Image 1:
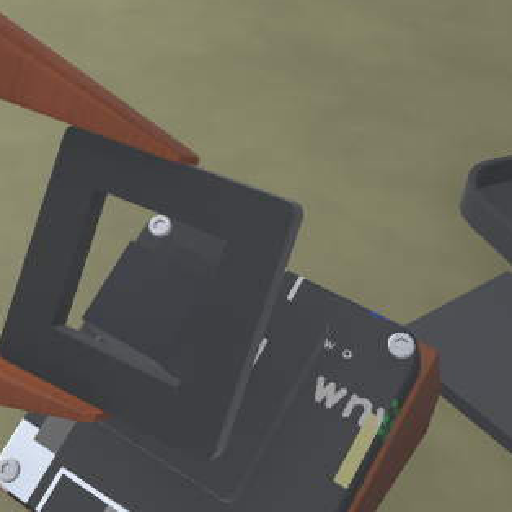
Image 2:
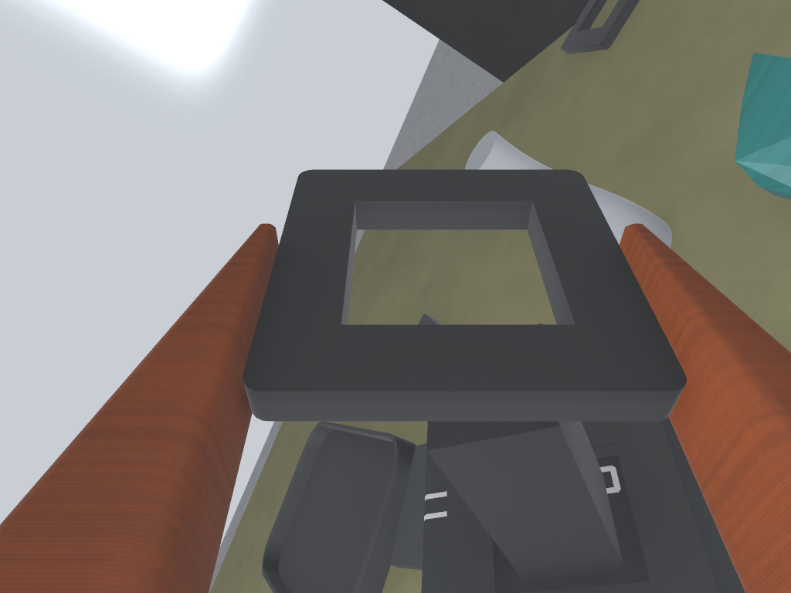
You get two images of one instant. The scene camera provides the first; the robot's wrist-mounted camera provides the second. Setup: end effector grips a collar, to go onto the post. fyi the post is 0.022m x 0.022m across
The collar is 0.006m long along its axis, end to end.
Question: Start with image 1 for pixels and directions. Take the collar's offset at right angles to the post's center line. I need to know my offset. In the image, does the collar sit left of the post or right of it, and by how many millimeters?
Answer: Right of it, 6.0 mm

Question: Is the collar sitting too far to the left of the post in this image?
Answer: No

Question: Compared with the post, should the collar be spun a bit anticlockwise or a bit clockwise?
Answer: clockwise

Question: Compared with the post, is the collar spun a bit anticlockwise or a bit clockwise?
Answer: anticlockwise
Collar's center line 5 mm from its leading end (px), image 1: (137, 285)
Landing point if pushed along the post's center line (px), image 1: (169, 311)
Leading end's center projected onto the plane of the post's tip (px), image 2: (484, 354)
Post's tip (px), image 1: (144, 299)

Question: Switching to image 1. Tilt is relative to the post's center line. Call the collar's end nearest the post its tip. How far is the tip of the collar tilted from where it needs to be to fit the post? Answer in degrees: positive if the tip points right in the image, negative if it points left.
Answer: +12.1°

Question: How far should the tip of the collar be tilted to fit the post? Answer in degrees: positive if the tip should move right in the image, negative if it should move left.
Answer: -12.1°
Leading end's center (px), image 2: (447, 284)

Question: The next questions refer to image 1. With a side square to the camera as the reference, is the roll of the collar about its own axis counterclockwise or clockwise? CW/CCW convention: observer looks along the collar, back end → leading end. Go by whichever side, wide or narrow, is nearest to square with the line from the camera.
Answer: Clockwise

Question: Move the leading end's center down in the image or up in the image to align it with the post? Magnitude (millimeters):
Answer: Up, 3.7 mm
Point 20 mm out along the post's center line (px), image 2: (445, 306)
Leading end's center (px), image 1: (148, 284)
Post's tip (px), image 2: (487, 384)

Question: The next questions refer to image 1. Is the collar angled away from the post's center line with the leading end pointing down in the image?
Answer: No

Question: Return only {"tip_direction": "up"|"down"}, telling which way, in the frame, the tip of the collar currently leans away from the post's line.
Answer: {"tip_direction": "up"}
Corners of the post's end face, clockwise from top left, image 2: (430, 351), (542, 323), (559, 426), (427, 450)
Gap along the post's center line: 18.4 mm
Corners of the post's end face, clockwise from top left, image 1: (130, 240), (208, 279), (158, 362), (81, 318)
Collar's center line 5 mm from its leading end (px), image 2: (449, 260)

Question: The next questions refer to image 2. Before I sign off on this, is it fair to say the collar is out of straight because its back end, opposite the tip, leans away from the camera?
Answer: No

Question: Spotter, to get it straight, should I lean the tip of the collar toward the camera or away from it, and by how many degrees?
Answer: Toward the camera, 6.8°

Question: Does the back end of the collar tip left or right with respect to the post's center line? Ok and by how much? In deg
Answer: Right, 23.7°
